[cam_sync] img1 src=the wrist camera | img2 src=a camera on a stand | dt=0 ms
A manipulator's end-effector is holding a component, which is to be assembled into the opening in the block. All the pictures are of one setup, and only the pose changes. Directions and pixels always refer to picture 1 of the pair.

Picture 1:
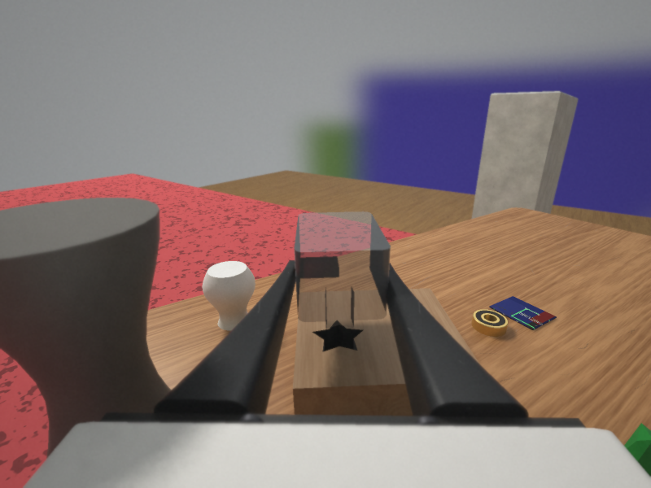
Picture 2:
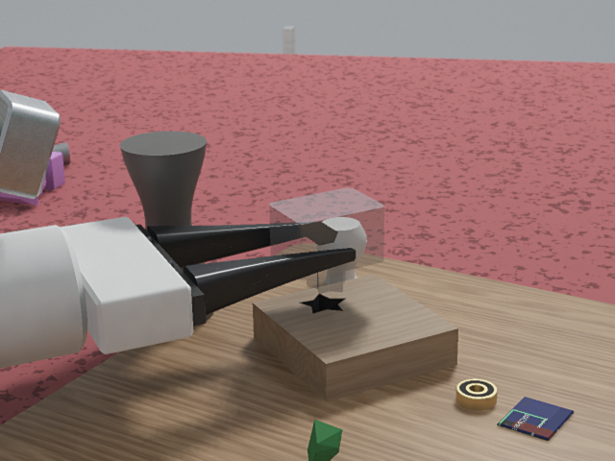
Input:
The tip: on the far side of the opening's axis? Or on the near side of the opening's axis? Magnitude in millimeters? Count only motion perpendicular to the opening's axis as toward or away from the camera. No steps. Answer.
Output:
far side, 2 mm

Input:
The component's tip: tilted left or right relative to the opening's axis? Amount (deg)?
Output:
0°

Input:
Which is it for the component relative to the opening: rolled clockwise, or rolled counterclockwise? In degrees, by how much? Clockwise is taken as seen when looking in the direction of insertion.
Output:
0°

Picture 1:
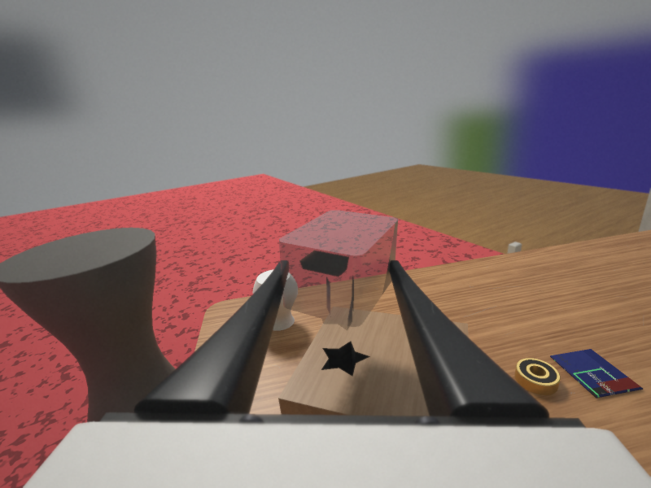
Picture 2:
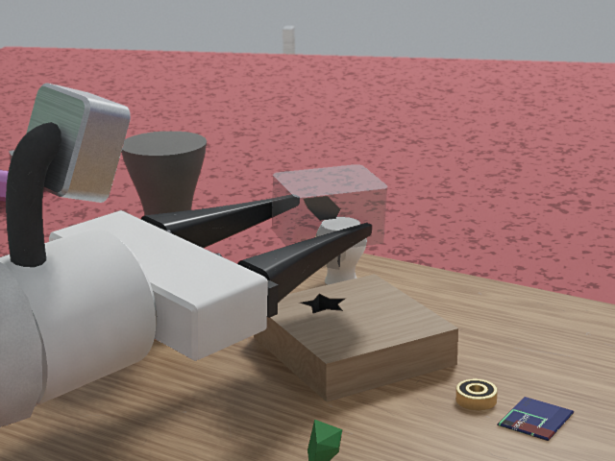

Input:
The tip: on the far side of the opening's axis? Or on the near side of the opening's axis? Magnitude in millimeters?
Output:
far side, 1 mm

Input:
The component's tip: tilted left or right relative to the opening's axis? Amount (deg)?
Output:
left, 4°

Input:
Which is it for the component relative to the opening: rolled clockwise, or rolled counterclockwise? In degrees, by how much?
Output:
clockwise, 7°

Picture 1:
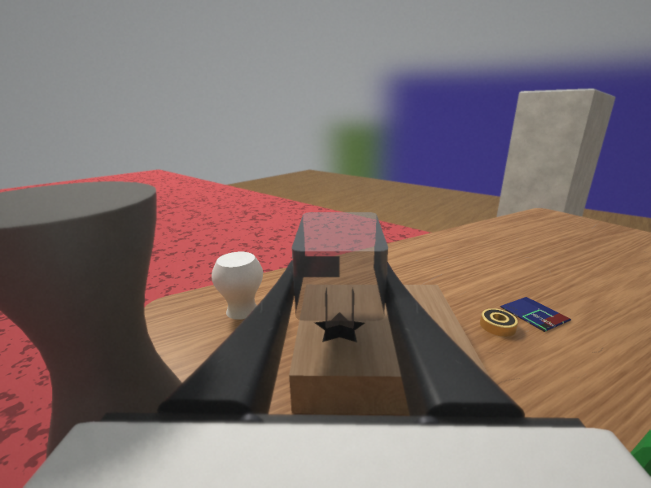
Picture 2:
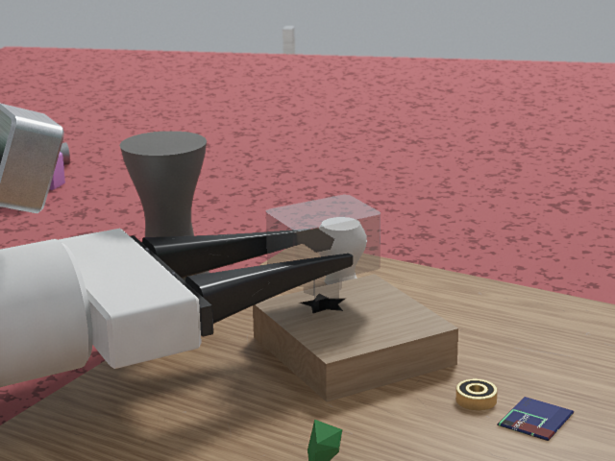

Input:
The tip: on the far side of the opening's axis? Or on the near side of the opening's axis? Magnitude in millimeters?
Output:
0 mm

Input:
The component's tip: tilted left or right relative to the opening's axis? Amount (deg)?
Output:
0°

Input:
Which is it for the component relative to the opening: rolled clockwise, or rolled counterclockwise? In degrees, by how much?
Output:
0°

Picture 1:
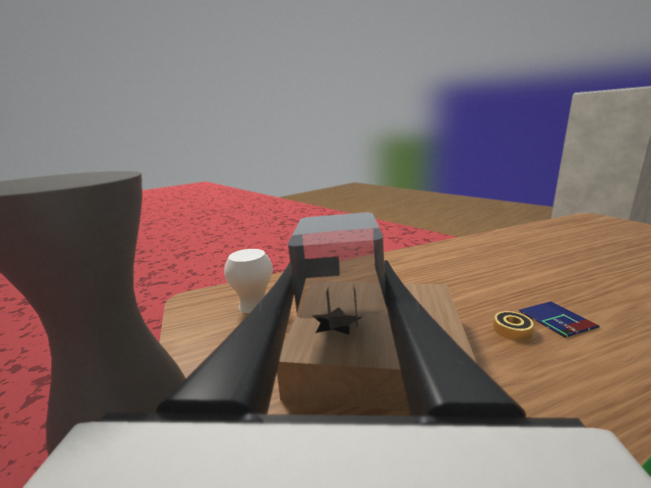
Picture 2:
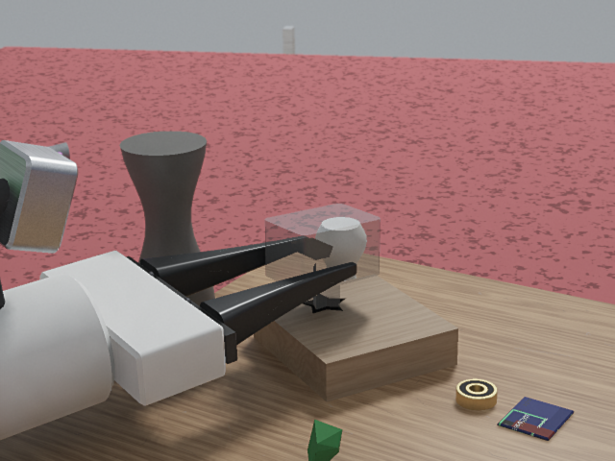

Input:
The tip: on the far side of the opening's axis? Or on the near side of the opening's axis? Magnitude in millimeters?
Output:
near side, 4 mm

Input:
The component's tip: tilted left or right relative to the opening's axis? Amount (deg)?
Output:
right, 2°

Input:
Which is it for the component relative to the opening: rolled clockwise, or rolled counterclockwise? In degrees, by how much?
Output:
counterclockwise, 7°
